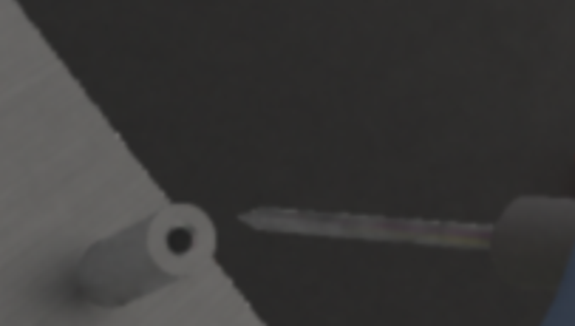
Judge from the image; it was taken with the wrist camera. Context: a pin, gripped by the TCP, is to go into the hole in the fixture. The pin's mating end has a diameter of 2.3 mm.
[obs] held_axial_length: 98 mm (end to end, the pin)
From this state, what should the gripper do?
Tilt the pin's back end 21° toward the top of the picture, pivoting on its leading end. Move the pin 1.5 mm to the near side. Then guide it straight in.
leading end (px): (239, 216)
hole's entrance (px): (182, 239)
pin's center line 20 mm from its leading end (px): (376, 228)
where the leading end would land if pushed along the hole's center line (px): (195, 237)
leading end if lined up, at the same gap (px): (226, 218)
